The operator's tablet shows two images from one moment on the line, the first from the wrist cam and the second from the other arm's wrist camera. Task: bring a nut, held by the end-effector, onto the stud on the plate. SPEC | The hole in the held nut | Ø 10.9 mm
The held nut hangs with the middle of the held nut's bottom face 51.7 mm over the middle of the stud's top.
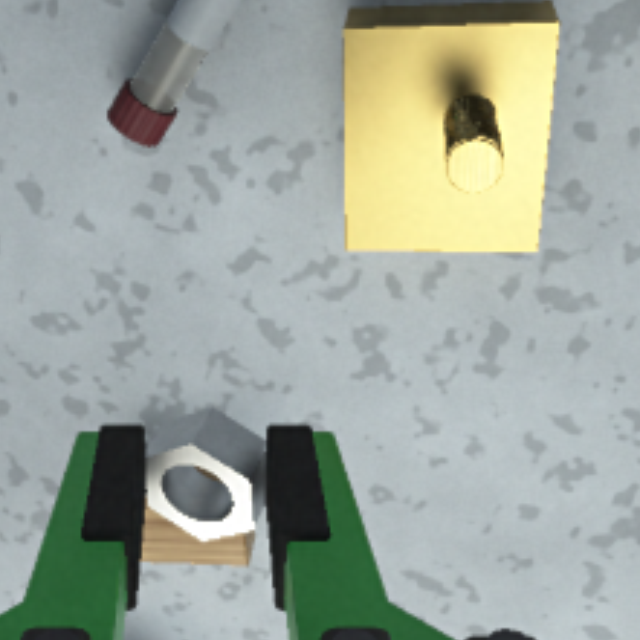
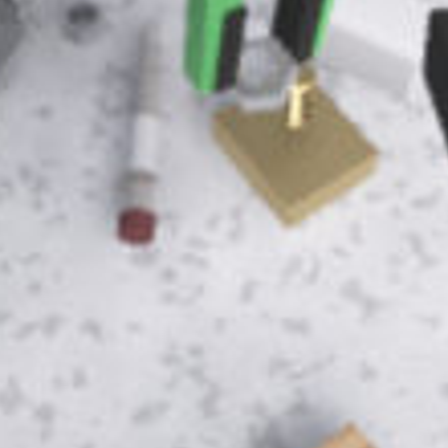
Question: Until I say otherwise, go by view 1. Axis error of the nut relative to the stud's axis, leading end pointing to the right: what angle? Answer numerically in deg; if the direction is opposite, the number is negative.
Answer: 10.3
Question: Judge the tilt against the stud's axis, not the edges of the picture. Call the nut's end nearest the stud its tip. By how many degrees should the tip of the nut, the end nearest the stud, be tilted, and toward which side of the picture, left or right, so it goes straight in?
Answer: 10.3° to the left
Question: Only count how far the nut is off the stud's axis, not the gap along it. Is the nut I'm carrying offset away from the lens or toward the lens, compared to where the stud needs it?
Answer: It's offset away from the lens.
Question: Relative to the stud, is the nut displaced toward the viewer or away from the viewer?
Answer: Away from the viewer
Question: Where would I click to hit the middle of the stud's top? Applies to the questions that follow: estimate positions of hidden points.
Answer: (474,166)
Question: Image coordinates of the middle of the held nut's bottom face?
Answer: (218,454)
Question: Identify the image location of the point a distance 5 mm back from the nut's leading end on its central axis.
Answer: (206,477)
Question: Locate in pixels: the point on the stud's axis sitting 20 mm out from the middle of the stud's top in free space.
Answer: (478,215)
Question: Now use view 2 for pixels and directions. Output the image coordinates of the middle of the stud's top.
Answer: (302,74)
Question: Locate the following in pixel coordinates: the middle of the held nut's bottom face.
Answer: (260,81)
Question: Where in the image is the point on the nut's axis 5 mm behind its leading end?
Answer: (259,73)
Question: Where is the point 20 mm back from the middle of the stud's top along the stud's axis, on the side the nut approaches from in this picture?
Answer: (307,35)
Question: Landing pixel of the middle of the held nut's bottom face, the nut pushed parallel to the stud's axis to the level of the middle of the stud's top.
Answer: (253,183)
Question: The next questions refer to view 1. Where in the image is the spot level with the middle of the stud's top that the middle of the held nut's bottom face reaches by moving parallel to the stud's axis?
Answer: (265,288)
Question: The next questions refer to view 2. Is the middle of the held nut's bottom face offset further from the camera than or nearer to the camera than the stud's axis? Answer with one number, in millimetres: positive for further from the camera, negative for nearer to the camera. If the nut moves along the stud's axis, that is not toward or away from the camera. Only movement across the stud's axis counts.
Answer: -41.9
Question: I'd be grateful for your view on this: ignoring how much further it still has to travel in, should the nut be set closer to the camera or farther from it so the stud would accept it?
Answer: farther
